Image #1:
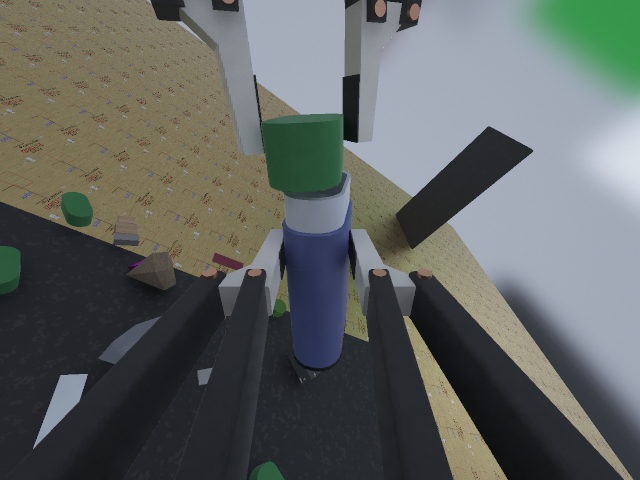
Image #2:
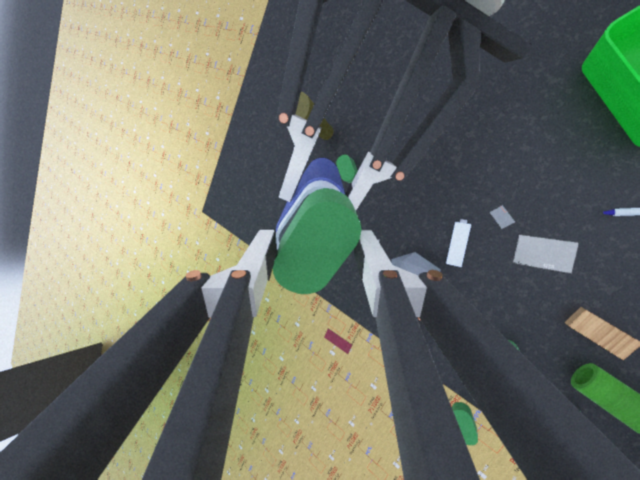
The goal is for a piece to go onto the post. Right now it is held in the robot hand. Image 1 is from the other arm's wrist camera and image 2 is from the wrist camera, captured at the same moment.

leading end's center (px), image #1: (310, 173)
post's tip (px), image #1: (320, 181)
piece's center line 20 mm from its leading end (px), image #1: (307, 124)
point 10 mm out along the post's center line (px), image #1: (319, 158)
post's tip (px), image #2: (308, 226)
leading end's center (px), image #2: (315, 232)
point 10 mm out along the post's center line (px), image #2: (307, 233)
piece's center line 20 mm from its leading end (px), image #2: (315, 249)
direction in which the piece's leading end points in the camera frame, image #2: [-0.01, -0.44, 0.90]
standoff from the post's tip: 3.4 mm
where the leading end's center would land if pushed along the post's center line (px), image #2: (315, 229)
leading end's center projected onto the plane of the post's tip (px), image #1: (310, 181)
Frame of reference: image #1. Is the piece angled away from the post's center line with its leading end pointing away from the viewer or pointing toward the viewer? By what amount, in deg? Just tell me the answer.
0°
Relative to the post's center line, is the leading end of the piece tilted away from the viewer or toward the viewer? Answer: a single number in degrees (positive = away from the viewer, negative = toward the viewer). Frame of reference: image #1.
0
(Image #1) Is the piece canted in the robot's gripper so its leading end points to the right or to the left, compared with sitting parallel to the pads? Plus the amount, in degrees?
0°
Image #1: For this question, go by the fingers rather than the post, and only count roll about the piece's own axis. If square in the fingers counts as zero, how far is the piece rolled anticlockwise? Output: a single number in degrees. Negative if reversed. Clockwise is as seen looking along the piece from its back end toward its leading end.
-31
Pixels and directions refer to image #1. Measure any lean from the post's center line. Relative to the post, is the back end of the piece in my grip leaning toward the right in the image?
No
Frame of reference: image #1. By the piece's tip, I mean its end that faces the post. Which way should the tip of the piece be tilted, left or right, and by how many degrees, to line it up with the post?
Left, 2 degrees
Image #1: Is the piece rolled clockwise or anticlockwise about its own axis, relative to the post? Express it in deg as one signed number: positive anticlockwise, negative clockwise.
4
